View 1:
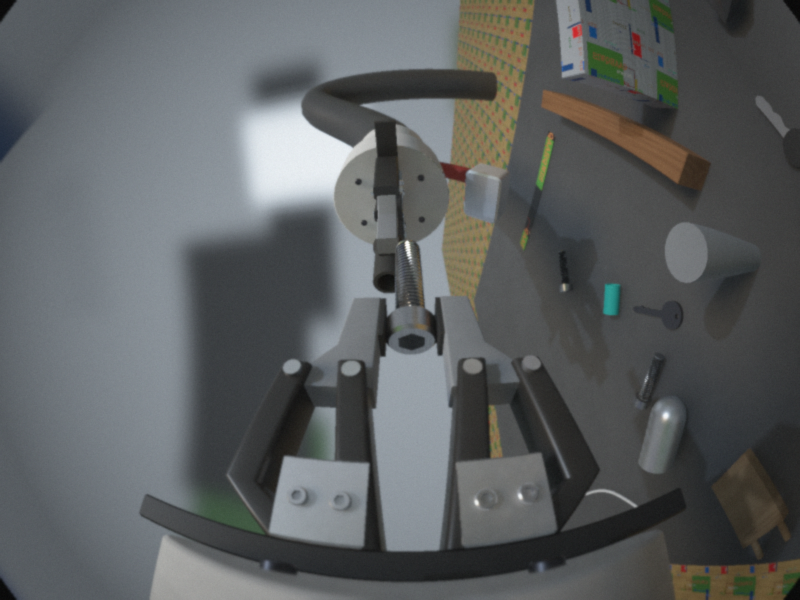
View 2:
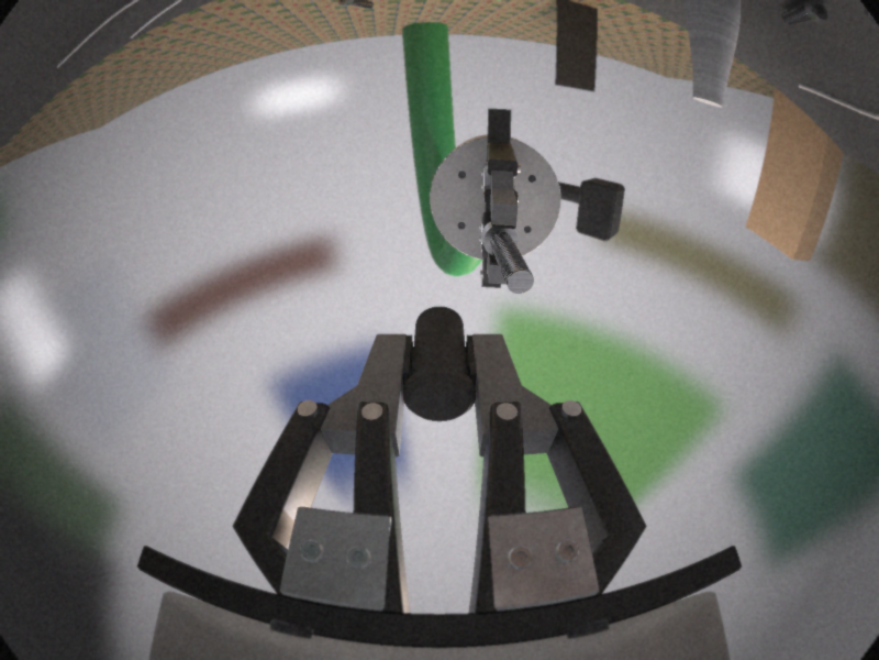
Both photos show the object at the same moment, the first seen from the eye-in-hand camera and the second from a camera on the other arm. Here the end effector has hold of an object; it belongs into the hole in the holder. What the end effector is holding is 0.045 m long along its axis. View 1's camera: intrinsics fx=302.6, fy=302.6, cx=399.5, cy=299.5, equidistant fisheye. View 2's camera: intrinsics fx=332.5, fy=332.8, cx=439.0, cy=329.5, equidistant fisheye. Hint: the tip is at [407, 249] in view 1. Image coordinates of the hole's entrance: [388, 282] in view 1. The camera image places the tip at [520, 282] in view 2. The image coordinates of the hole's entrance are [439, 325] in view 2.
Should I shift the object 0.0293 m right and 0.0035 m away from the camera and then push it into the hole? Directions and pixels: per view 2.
No. That move goes the wrong way. Shift the object 0.0293 m left and 0.0035 m away from the camera. Then push it straight in.
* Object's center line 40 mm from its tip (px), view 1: [411, 328]
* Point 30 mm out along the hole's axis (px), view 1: [387, 330]
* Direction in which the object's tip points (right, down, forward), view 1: [-0.01, -0.73, 0.69]
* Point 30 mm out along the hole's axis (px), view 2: [439, 280]
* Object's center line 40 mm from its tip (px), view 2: [499, 239]
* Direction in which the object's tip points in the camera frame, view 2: [0.02, 0.60, -0.80]
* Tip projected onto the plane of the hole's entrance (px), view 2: [527, 299]
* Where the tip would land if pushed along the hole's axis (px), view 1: [406, 233]
